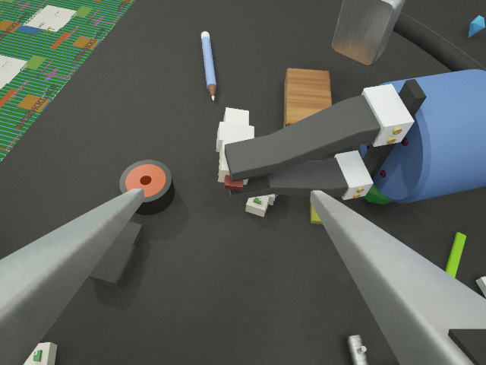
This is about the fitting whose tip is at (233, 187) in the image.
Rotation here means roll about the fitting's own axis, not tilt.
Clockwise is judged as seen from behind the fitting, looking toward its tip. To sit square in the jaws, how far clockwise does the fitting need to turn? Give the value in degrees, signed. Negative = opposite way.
+9
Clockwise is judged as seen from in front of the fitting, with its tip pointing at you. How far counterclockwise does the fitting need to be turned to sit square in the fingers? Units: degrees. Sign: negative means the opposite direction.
+9
